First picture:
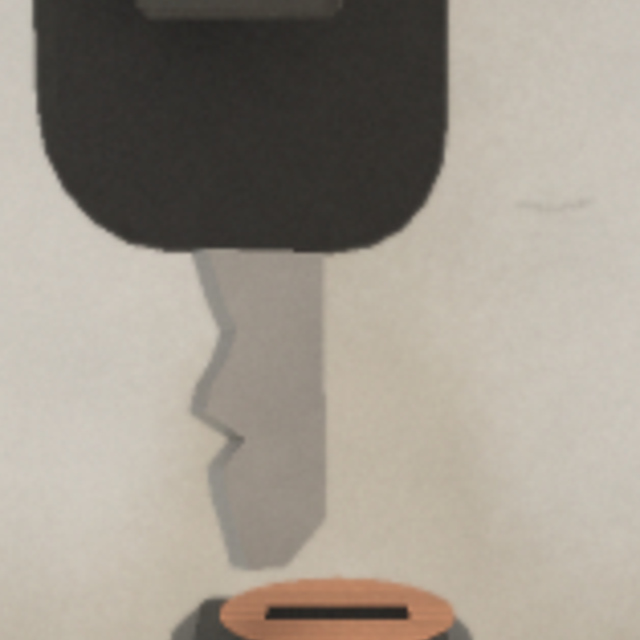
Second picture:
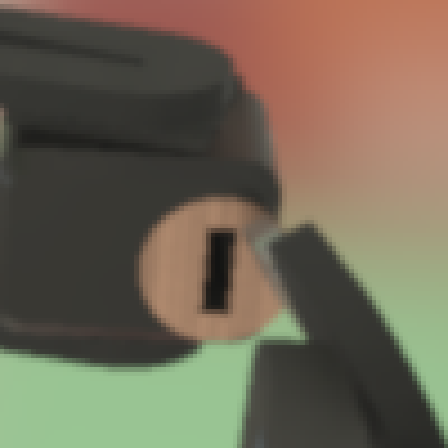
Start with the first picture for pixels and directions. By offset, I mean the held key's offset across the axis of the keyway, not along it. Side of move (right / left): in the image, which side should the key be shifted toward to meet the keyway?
Right
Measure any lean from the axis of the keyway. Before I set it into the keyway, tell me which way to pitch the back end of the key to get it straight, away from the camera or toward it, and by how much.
Toward the camera by 13.3°
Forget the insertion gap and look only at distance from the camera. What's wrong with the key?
Too far from the camera.
